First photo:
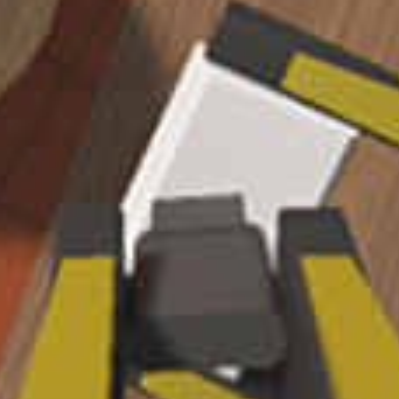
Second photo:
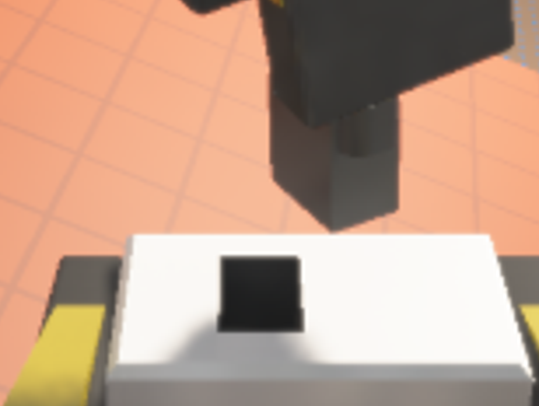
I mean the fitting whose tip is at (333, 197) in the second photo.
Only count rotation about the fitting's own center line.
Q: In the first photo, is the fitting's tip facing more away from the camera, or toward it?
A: away
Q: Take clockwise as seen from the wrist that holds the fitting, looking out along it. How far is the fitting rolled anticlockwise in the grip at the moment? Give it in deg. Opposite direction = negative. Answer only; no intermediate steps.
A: 4.4
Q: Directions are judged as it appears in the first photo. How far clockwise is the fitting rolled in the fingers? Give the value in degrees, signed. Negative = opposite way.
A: -4.4
